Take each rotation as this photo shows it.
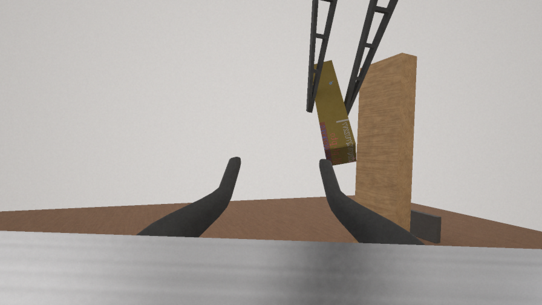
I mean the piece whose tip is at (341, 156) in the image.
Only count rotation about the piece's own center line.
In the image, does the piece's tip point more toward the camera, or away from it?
Toward
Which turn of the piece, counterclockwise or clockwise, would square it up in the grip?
Clockwise
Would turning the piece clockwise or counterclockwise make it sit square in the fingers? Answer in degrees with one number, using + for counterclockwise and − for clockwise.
-26
